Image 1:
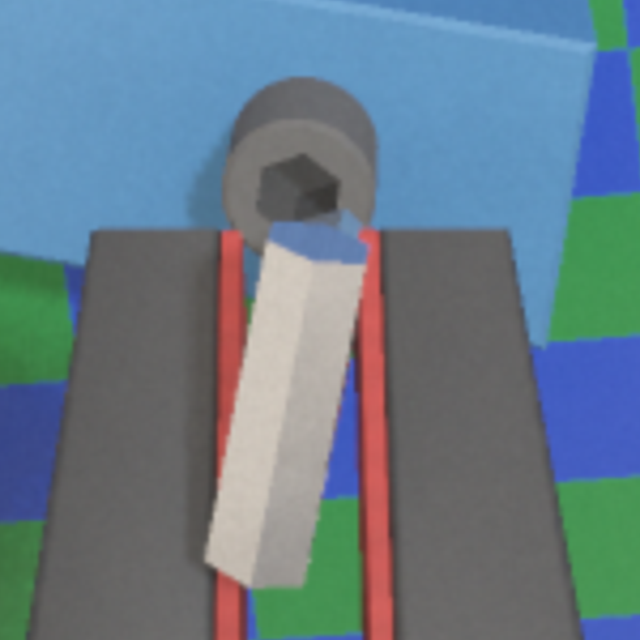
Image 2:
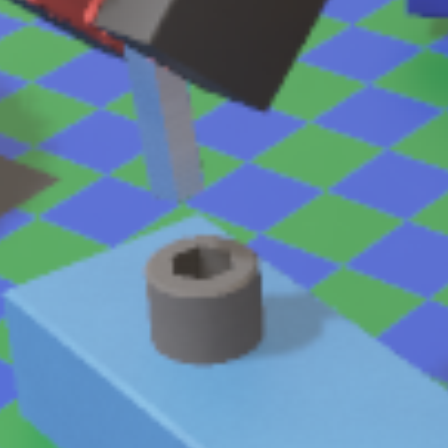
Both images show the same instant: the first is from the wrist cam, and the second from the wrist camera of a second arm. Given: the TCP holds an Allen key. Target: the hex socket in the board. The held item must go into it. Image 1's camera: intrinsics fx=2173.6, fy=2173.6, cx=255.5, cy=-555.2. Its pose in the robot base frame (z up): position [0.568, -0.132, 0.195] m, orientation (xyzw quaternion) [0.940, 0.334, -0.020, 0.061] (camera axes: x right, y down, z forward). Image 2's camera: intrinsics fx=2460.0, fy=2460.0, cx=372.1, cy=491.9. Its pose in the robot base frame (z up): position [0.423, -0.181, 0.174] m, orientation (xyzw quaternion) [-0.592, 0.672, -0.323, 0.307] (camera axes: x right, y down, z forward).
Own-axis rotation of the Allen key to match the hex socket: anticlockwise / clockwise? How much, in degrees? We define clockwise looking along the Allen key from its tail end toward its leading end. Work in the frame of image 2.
Anticlockwise, 2°

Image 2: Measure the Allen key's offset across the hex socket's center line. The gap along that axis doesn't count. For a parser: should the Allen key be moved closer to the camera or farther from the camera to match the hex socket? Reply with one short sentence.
It should be moved closer to the camera.

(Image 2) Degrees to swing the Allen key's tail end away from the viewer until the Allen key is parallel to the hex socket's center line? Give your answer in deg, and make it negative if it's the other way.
7

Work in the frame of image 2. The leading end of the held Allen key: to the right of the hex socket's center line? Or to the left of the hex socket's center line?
Left

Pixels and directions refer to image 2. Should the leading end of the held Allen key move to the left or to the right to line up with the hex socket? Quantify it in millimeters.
Right, 1 mm

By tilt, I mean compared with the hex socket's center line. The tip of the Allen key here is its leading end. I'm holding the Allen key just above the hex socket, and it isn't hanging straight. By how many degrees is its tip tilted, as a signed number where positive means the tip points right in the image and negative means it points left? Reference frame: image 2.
4°

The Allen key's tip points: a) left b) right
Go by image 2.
b
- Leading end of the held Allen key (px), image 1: [336, 248]
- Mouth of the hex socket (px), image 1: [298, 196]
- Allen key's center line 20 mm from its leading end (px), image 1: [300, 382]
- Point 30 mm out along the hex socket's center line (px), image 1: [261, 471]
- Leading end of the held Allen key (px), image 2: [177, 187]
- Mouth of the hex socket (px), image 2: [202, 262]
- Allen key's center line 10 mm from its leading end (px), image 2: [160, 87]
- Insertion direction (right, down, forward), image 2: [0.03, 0.80, 0.60]
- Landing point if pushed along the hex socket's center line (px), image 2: [183, 250]
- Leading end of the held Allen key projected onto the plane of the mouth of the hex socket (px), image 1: [340, 201]

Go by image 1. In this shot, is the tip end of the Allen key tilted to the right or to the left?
It's tilted to the right.

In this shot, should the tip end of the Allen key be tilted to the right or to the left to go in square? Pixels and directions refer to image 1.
It should be tilted to the left.
